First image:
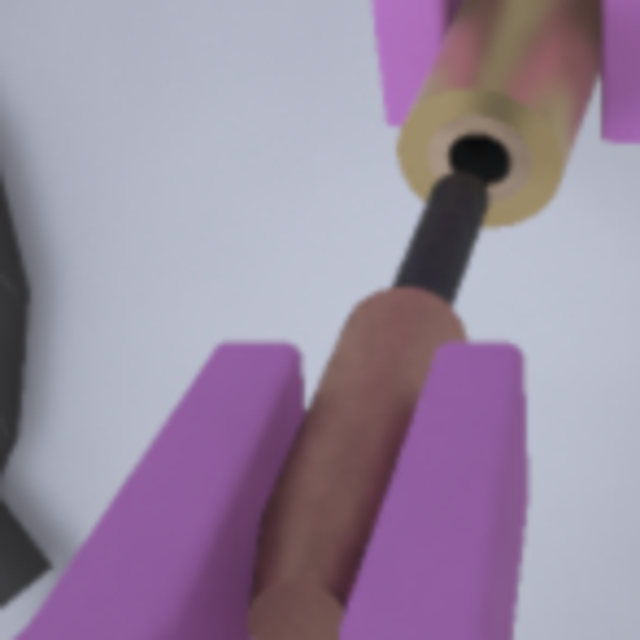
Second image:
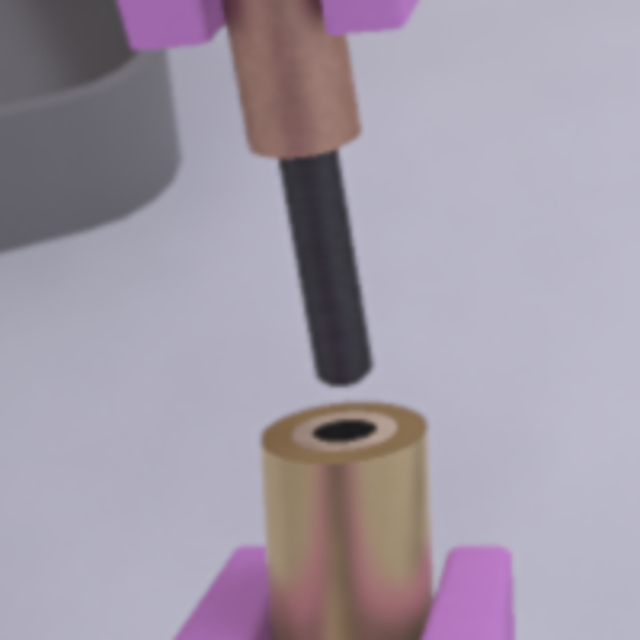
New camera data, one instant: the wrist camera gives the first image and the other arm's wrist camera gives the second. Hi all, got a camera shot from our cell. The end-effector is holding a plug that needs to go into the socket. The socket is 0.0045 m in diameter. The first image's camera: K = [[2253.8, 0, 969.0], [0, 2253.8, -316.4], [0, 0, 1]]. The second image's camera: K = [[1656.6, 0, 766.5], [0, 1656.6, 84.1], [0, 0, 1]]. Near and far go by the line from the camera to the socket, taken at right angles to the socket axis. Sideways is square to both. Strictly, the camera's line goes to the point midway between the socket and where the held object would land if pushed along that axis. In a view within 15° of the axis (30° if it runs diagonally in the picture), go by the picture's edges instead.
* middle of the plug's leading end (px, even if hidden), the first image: (461, 194)
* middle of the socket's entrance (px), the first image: (479, 159)
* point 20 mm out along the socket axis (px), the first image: (396, 355)
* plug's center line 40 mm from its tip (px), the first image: (311, 585)
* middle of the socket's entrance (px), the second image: (344, 431)
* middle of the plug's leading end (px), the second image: (346, 377)
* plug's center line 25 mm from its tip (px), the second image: (288, 37)
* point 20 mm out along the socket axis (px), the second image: (333, 154)
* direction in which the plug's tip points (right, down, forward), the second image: [0.07, 0.95, 0.32]
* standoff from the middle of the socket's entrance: 4 mm
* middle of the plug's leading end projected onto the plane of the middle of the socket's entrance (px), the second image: (348, 431)
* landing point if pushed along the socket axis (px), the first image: (476, 159)
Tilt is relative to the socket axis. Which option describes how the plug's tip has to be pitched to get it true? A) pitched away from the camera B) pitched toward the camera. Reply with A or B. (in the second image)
B
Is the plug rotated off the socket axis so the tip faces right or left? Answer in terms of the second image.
right
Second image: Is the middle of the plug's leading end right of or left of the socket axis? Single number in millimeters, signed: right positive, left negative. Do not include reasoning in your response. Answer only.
0
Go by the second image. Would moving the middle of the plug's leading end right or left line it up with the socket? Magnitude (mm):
0 mm
